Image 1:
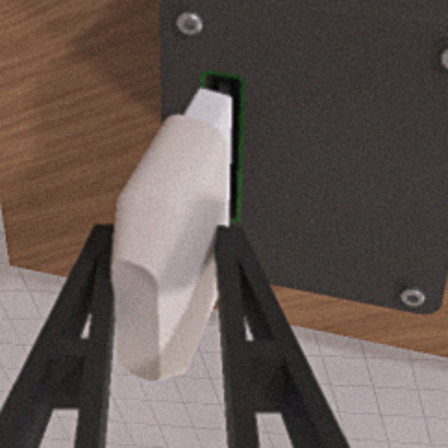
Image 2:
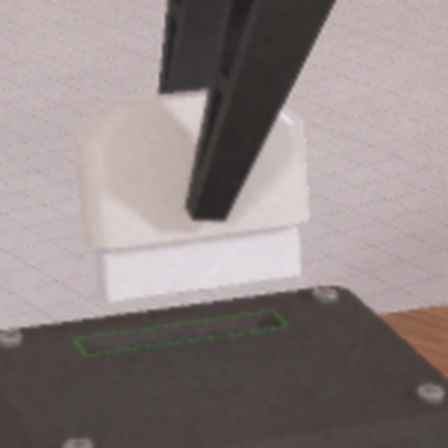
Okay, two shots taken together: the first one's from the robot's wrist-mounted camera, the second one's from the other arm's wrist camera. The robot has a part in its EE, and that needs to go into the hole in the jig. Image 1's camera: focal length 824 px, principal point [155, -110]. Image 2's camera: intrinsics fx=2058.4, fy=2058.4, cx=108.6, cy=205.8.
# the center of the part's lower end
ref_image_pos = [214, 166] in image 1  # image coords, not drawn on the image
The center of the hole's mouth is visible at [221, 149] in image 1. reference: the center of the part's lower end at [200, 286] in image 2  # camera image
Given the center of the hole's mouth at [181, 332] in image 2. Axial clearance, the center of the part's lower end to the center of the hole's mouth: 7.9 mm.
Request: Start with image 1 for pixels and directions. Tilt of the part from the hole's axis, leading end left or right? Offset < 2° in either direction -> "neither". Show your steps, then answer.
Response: Leading end at [214, 166]
30 mm back along its center line: [142, 310]
If it were straight, that would be at [176, 320]
The difference has a component of 34.9 px left
At about 7.0 px/mm, that's 34.9 / 7.0 = 5.0 mm
Its tail end leans asin(5.0 / 30) = 10° that way, so its leading end points right
So: right

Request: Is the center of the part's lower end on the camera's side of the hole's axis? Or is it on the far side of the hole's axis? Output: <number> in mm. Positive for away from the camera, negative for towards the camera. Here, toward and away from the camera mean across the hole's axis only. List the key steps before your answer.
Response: Image 1: leading end at [214, 166], hole at [221, 149]
Image 2: leading end at [200, 286], hole at [181, 332]
Let g be the gap along the axis, d the offset away from image 1's camera, and s the offset to the right in image 1
s ≈ -0.5 mm
In image 1 it looks 3.1 mm out along the axis: 0.71 g + 0.71 d = 3.1
In image 2 it looks 3.4 mm across the axis (right is positive): -0.99 d + 0.14 s = 3.4
Solving: g = 7.9 mm, d = -3.5 mm
So: -3.5
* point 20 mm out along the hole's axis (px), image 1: [200, 236]
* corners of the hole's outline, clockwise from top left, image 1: [204, 73], [241, 78], [236, 219], [203, 213]
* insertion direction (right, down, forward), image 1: [0.24, -0.44, 0.86]
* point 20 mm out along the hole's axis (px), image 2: [179, 220]
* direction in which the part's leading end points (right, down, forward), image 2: [0.08, 0.98, 0.18]
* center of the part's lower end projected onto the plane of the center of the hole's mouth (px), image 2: [201, 330]
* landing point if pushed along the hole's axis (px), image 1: [222, 135]
